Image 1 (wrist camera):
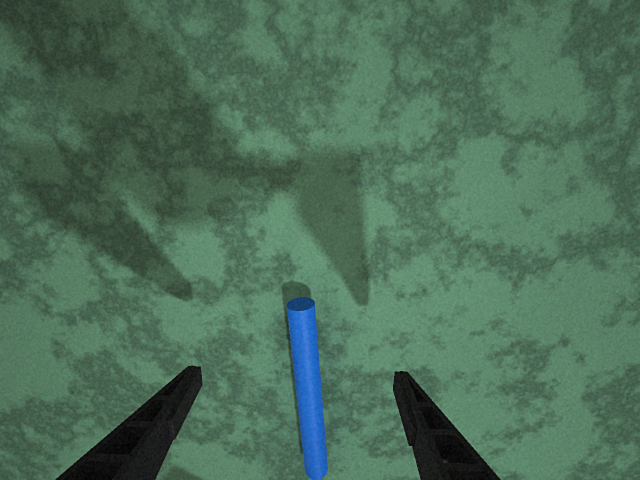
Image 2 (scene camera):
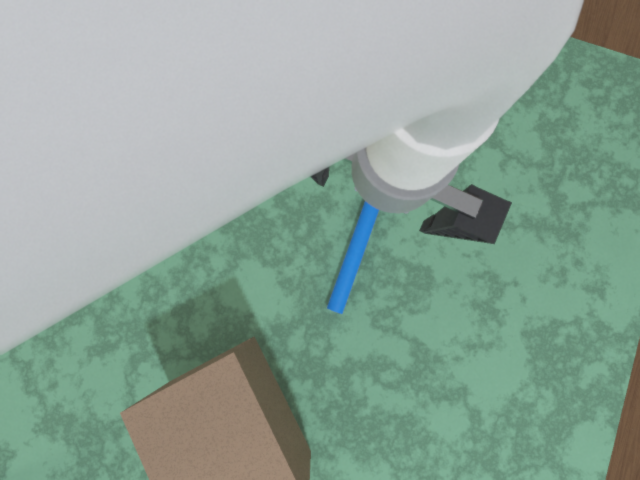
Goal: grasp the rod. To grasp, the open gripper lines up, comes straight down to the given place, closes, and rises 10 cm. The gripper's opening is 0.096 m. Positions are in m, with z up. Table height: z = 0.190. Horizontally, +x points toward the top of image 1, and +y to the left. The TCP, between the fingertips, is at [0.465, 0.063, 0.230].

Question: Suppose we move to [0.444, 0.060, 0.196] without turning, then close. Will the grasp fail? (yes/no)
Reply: no
